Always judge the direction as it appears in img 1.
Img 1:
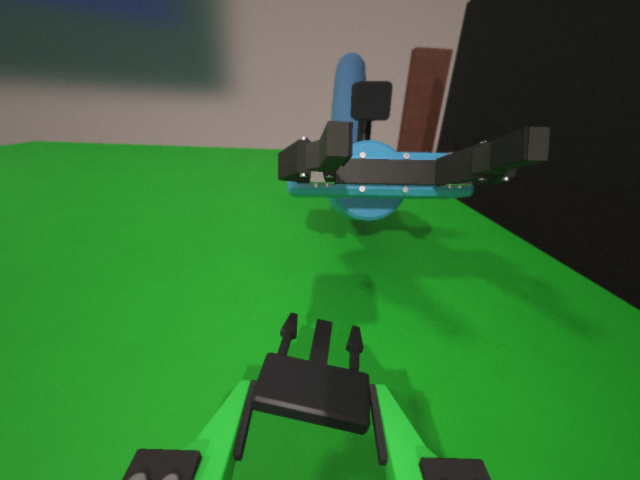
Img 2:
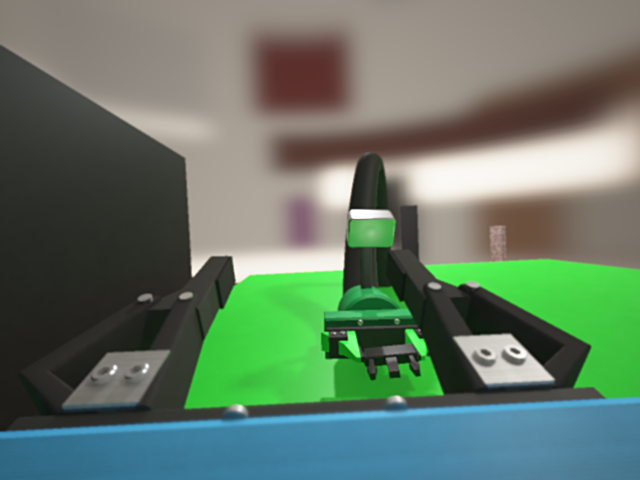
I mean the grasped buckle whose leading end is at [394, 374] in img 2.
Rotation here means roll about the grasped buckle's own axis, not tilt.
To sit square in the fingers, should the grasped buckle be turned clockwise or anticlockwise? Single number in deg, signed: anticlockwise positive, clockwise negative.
6.5
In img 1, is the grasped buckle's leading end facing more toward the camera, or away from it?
Away
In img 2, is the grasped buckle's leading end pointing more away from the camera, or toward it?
Toward
